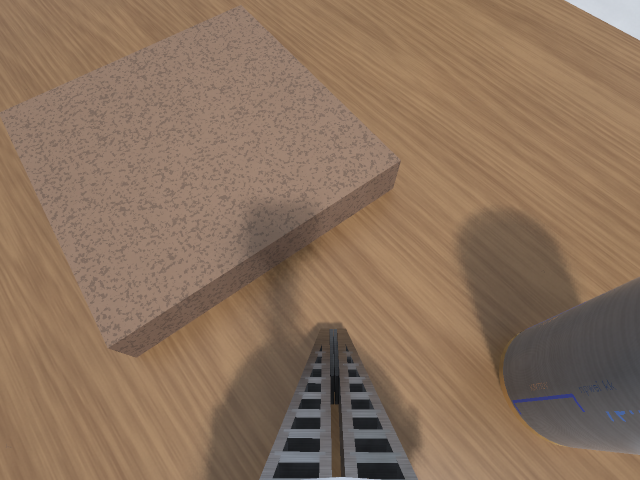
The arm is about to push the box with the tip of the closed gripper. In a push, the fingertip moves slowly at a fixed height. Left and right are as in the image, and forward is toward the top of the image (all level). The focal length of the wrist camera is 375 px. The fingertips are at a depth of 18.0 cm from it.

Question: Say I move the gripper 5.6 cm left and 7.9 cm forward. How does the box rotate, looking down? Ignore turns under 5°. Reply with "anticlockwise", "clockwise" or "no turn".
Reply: no turn

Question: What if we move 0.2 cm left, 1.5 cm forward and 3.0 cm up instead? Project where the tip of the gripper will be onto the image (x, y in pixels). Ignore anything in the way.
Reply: (329, 292)
